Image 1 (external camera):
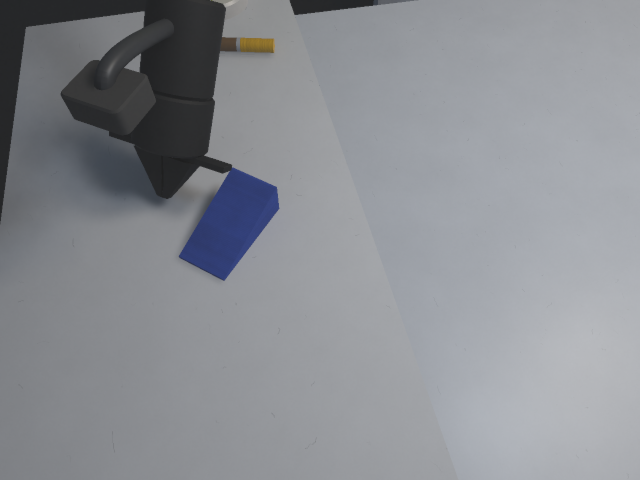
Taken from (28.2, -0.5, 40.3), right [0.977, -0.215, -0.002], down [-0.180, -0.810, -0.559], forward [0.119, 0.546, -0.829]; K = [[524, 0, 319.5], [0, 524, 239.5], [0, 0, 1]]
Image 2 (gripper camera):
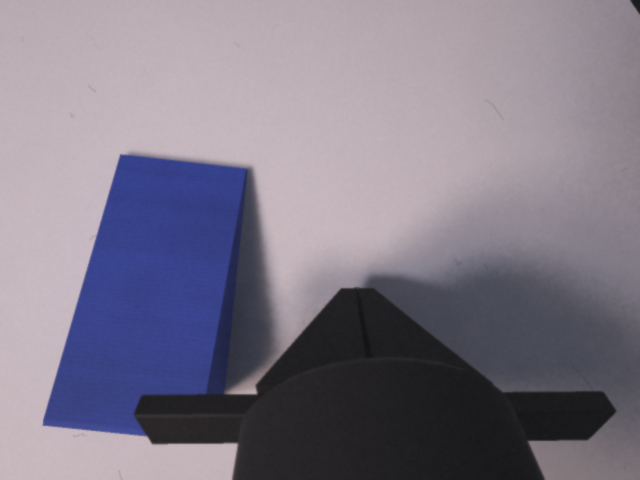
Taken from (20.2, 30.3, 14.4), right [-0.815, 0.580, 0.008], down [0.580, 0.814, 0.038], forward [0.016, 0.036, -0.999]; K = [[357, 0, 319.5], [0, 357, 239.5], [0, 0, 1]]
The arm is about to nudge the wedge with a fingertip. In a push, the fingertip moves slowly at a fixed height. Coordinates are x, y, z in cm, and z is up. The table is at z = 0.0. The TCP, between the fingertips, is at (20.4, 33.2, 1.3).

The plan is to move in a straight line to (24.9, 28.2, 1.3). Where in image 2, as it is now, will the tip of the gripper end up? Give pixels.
(177, 253)

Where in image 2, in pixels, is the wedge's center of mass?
(159, 314)

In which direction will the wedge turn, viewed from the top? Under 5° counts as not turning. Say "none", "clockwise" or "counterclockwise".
counterclockwise
